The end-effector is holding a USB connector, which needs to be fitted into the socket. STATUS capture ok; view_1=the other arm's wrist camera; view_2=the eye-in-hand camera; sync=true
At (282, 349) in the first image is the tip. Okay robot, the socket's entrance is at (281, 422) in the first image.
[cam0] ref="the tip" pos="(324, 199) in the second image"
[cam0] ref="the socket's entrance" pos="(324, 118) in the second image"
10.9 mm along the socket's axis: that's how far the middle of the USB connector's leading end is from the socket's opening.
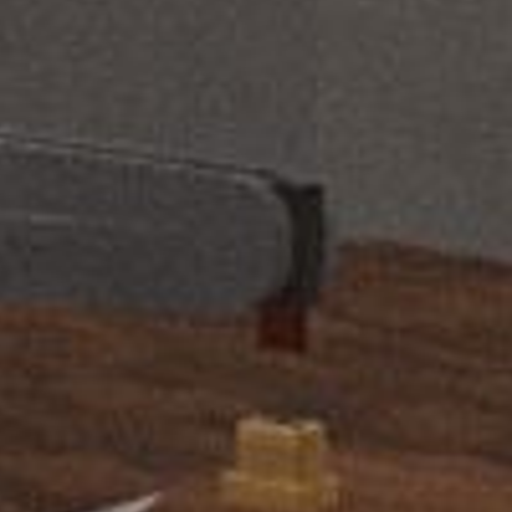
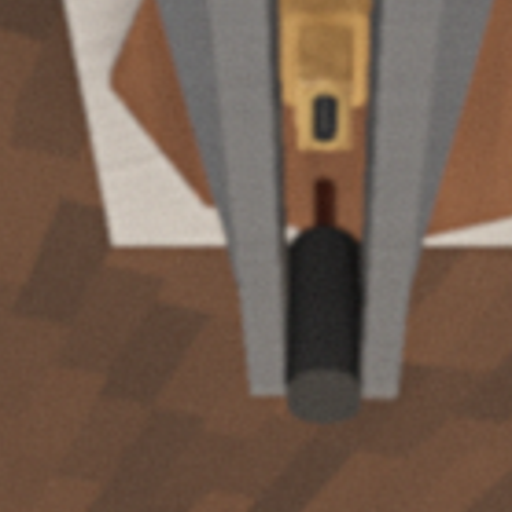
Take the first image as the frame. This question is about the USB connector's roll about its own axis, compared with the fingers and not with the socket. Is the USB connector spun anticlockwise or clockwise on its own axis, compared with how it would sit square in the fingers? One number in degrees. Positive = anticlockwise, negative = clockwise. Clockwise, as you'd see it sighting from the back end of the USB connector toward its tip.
0
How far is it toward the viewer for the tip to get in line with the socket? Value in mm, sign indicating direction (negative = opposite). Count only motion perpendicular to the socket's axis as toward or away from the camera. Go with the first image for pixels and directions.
0.0
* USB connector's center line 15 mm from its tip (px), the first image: (284, 248)
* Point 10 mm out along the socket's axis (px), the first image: (282, 355)
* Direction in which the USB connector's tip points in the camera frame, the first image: [-0.02, 1.00, 0.03]
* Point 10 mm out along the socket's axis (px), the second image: (324, 192)
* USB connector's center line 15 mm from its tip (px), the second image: (324, 316)
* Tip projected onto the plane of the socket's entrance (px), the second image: (324, 118)
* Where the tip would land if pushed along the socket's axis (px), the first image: (281, 422)
